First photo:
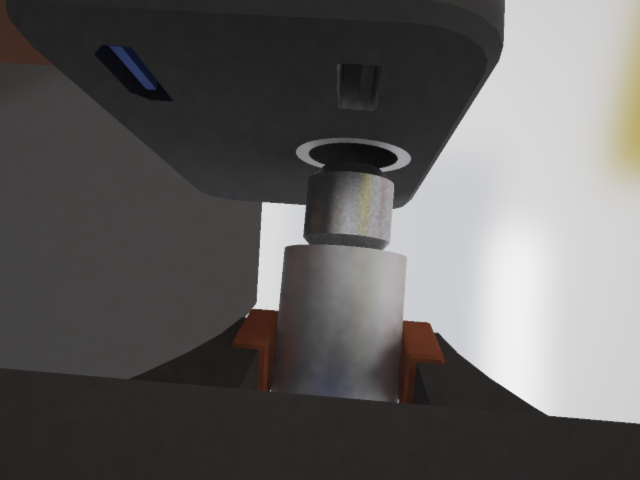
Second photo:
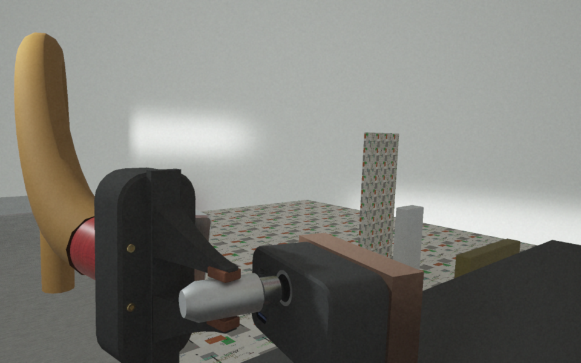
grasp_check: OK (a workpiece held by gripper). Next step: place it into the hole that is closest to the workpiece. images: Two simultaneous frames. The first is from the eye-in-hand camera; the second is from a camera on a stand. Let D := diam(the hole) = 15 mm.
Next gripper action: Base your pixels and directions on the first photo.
It's lined up and straight, so push it straight in.
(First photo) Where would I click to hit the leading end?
(351, 170)
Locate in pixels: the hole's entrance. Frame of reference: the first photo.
(353, 156)
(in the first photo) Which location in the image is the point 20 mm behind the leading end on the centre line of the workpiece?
(342, 290)
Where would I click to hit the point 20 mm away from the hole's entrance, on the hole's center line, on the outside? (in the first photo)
(344, 275)
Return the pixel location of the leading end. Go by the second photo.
(279, 288)
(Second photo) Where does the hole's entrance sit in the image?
(283, 287)
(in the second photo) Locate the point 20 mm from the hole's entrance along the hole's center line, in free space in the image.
(249, 293)
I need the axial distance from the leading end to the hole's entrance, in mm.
2.5 mm
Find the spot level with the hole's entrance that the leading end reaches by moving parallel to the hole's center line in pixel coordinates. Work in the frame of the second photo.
(283, 287)
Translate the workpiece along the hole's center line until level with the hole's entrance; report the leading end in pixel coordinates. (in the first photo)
(353, 156)
